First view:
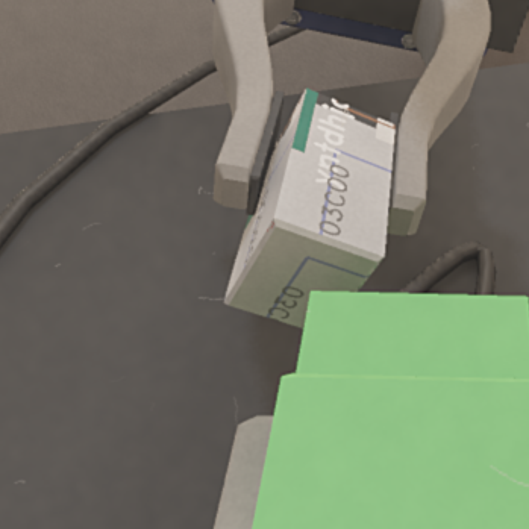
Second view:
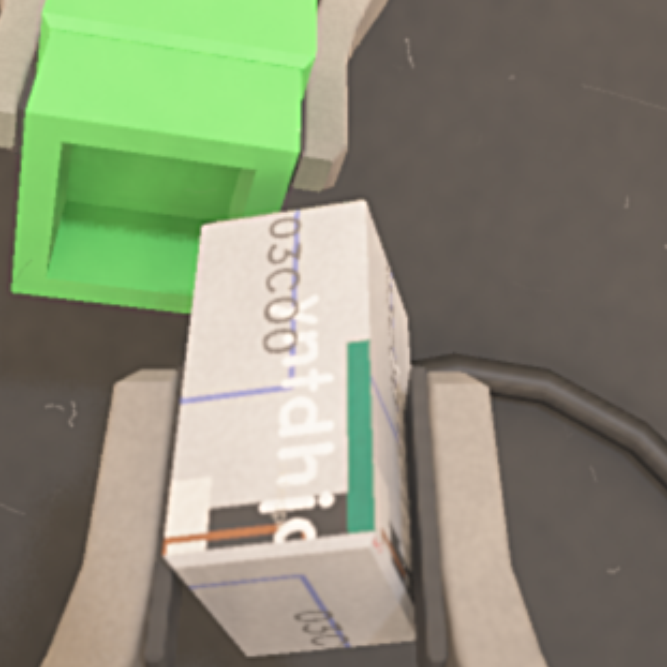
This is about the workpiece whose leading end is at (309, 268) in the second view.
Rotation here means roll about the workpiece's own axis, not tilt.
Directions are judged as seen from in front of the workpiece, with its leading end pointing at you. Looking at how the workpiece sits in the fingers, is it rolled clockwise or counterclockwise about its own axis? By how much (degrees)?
Clockwise, 15 degrees

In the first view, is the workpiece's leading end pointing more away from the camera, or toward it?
Toward

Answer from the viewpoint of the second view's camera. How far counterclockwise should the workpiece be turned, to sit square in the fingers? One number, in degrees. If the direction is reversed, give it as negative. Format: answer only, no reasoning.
-15
